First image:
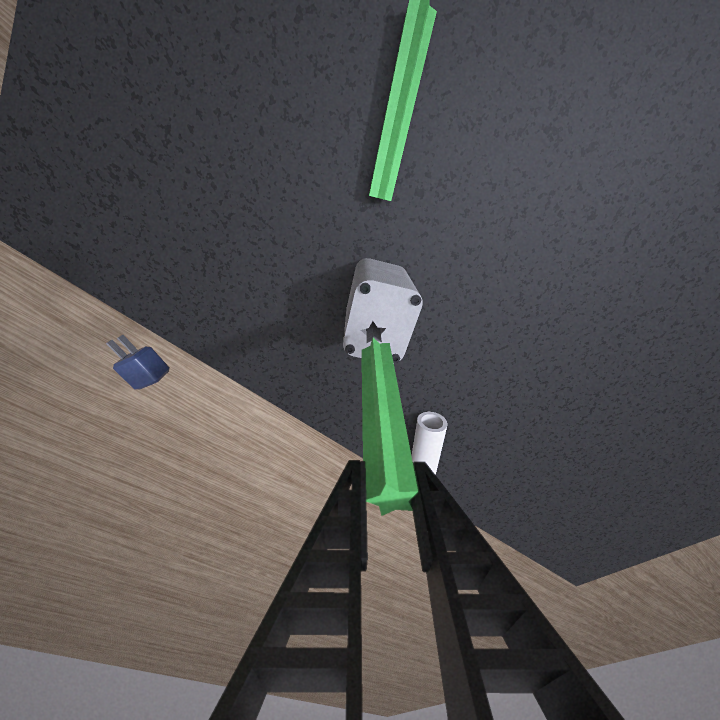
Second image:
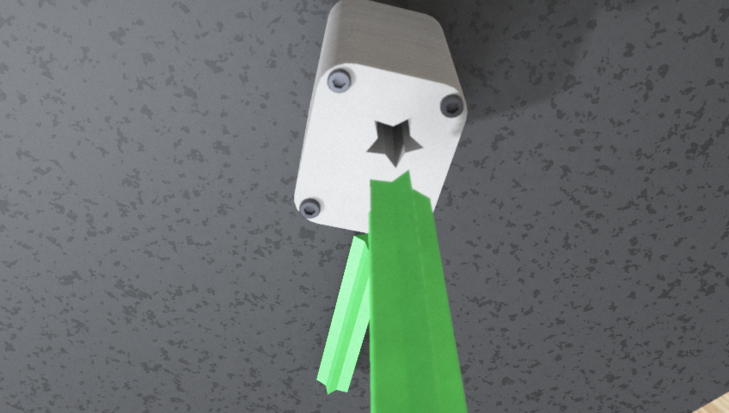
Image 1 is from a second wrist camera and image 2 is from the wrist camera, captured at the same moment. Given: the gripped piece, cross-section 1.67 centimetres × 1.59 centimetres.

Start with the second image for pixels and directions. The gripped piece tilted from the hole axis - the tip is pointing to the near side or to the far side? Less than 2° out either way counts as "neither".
neither

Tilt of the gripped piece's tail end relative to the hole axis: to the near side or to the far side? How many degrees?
Near side, 1°

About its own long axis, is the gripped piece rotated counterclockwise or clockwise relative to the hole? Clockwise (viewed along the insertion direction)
Counterclockwise

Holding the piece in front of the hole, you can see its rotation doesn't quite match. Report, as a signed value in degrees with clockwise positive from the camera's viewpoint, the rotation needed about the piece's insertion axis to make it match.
+11 degrees

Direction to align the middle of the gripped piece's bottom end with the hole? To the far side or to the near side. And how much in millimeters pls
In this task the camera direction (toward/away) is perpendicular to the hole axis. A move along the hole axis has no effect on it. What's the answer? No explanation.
Near side, 1.9 mm

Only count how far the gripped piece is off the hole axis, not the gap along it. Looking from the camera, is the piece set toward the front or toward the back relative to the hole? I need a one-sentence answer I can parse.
It is set toward the back.
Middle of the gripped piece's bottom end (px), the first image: [376, 350]
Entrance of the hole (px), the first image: [373, 333]
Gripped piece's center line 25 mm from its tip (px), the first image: [379, 375]
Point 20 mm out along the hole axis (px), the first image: [375, 347]
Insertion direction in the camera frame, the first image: [-0.01, -0.51, 0.86]
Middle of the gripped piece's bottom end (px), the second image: [396, 197]
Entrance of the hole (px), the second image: [394, 141]
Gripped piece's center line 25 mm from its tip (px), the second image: [401, 254]
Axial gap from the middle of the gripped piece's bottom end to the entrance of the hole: 27.1 mm
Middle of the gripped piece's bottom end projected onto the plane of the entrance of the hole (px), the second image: [392, 147]
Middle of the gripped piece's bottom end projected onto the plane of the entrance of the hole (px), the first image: [374, 330]

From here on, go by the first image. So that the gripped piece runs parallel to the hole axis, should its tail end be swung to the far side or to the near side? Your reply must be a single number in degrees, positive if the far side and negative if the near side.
-1

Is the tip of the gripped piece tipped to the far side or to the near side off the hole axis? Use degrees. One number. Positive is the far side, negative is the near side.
-1
